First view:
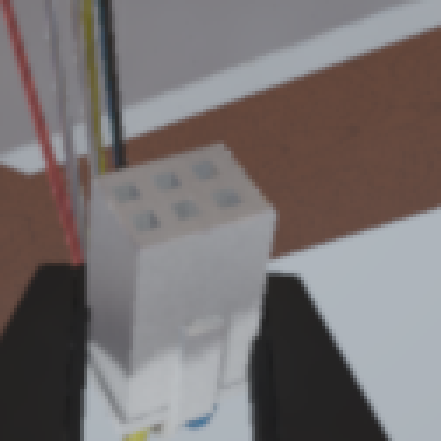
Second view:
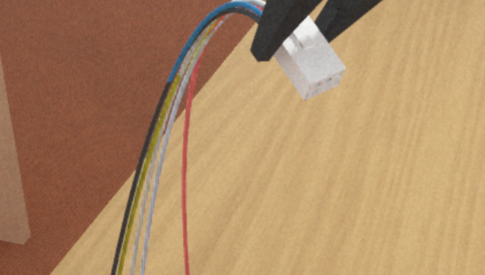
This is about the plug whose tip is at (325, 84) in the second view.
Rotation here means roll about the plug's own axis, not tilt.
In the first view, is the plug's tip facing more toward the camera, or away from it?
Toward

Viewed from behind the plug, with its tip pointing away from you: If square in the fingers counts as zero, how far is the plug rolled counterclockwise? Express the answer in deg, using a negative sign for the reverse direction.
-26

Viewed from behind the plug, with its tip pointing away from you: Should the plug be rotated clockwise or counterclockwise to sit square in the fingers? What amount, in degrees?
26 degrees counterclockwise
